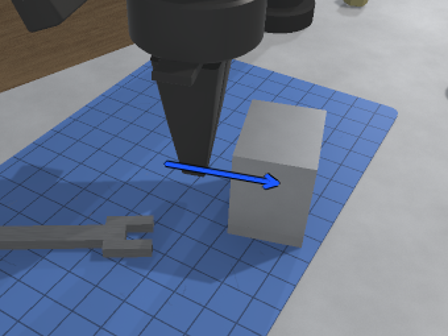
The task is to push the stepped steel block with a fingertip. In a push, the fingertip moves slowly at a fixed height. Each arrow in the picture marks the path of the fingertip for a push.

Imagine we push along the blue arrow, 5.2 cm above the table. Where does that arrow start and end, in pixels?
From [166, 163] to [276, 183]

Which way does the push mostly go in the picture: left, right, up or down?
right

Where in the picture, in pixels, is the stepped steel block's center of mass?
[278, 167]

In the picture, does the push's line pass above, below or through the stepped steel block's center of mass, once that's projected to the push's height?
Below it

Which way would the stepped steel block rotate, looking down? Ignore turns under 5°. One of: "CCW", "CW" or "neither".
CCW
